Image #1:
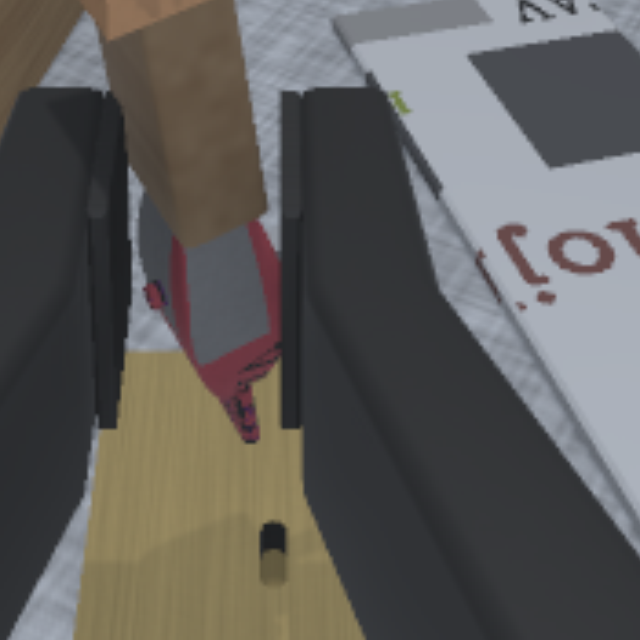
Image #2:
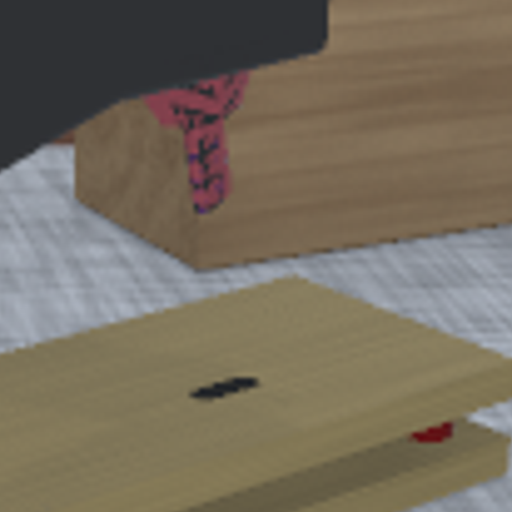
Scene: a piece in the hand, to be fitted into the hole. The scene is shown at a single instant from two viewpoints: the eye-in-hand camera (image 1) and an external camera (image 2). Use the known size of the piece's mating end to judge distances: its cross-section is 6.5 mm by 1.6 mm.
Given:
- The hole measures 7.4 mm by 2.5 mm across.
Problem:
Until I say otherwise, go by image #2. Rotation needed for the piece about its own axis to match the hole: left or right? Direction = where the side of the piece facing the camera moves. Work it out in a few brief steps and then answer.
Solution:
Across its leading end, its midline runs from (204, 200) to (222, 200)
Matched to the hole, that would run from (206, 199) to (220, 202)
So it's rolled about 27° right
Final answer: Left

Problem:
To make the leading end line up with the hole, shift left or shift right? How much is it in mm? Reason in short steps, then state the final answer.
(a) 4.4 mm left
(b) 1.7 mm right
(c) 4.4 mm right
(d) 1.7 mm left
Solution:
Leading end at (213, 200), hole at (224, 388)
Gap along the axis ≈ 15.3 mm
Pushed straight in, it lands at (205, 375)
Its miss has a component of 19.7 px left
Scale that way ≈ 11.77 px/mm
Offset = 19.7 / 11.77 = 1.7 mm
Final answer: b

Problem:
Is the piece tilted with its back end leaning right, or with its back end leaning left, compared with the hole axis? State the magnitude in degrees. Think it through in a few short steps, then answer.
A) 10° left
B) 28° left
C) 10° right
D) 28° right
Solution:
Leading end at (213, 200)
10 mm back along its center line: (197, 80)
If it were straight, that would be at (218, 79)
The difference has a component of 21.6 px left
At about 12.39 px/mm, that's 21.6 / 12.39 = 1.7 mm
Its back end leans asin(1.7 / 10) = 10° that way, so its leading end points right
Final answer: A

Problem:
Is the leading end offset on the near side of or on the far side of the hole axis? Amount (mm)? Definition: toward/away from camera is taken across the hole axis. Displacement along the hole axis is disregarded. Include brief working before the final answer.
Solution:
Image #2: leading end at (213, 200), hole at (224, 388)
Image #1: leading end at (239, 418), hole at (273, 553)
Let g be the gap along the axis, d the offset away from image #2's camera, and s the offset to the right in image #2
s ≈ -1.7 mm
In image #2 it looks 15.2 mm out along the axis: 0.93 g + 0.36 d = 15.2
In image #1 it looks -3.1 mm across the axis (right is positive): -0.71 d + 0.7 s = -3.1
Solving: g = 15.3 mm, d = 2.7 mm
Final answer: Far side, 2.7 mm

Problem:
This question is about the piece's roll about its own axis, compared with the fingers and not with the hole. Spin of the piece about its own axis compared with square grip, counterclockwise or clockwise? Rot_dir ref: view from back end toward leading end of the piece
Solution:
Counterclockwise
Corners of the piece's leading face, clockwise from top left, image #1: (216, 396), (231, 388), (263, 439), (247, 448)
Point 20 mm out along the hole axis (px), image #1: (273, 382)
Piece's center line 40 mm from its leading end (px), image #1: (173, 72)
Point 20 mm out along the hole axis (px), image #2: (236, 155)
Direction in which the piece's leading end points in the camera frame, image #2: [0.11, 0.86, 0.50]
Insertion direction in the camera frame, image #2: [-0.06, 0.86, 0.50]
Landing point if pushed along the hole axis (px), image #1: (240, 547)

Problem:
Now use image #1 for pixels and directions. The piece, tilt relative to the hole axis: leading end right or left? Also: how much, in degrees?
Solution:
Right, 7°
